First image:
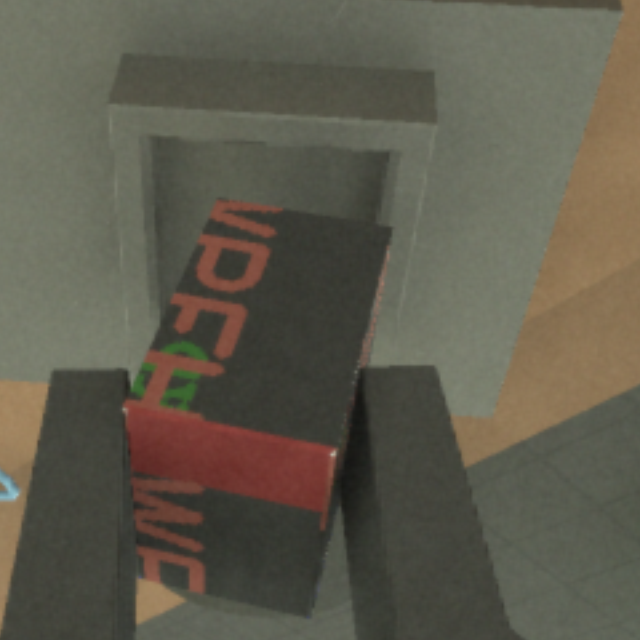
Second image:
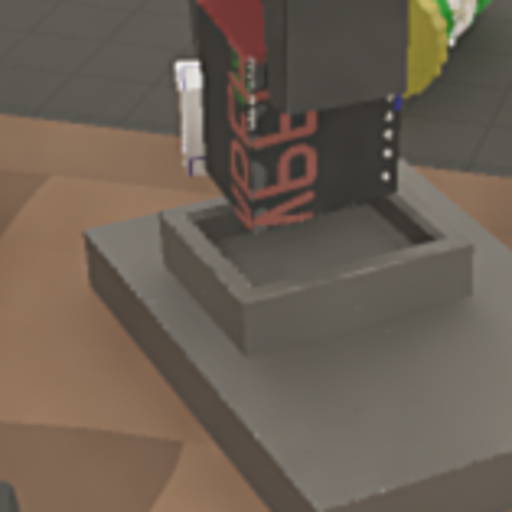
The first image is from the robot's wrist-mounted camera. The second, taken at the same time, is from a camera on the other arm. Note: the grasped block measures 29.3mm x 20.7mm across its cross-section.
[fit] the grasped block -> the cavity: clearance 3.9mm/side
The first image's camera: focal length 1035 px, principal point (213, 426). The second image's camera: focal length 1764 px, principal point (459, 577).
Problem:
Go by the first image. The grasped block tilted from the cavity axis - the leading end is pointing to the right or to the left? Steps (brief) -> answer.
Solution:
Leading end at (296, 305)
30 mm back along its center line: (238, 482)
If it were straight, that would be at (282, 496)
The difference has a component of 45.5 px to the left
At about 9.25 px/mm, that's 45.5 / 9.25 = 4.9 mm
Its tail end leans asin(4.9 / 30) = 9° that way, so its leading end points to the right
=> right
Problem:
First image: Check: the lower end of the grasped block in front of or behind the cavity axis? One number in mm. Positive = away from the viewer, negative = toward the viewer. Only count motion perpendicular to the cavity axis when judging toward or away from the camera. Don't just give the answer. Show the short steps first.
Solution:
The first image: leading end at (296, 305), cavity at (262, 269)
The second image: leading end at (300, 182), cavity at (314, 225)
Let g be the gap along the axis, d the offset away from the first image's camera, and s the offset to the right in the first image
s ≈ 4.7 mm
In the first image it looks 4.0 mm out along the axis: 0.66 g + 0.75 d - 0.02 s = 4.0
In the second image it looks -2.3 mm across the axis (right is positive): 0.91 d - 0.42 s = -2.3
Solving: g = 6.6 mm, d = -0.4 mm
=> -0.4
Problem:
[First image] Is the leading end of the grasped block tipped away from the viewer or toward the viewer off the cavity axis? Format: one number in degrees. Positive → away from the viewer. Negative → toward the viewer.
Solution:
2
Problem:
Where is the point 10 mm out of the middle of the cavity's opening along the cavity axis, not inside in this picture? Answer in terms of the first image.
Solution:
(256, 323)
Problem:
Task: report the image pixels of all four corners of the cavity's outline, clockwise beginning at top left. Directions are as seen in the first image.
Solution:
(149, 143), (390, 158), (355, 373), (160, 359)
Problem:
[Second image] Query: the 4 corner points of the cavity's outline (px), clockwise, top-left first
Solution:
(191, 215), (367, 173), (439, 236), (255, 283)
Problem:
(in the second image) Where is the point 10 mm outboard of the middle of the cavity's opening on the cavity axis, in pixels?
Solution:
(312, 176)
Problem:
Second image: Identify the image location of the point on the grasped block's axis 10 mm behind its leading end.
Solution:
(300, 137)
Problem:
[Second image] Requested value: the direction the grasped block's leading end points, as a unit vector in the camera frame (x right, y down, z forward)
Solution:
[-0.07, 0.66, 0.75]
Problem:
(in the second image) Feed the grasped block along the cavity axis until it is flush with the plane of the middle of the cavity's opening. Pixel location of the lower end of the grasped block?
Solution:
(301, 215)
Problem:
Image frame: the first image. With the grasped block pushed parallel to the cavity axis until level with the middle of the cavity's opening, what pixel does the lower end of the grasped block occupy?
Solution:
(298, 270)
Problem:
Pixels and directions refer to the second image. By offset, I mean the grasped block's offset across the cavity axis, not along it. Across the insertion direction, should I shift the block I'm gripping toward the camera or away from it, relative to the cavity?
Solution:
I should shift it toward the camera.
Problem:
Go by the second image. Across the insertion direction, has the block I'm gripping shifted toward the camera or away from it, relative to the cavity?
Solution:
It has shifted away from the camera.
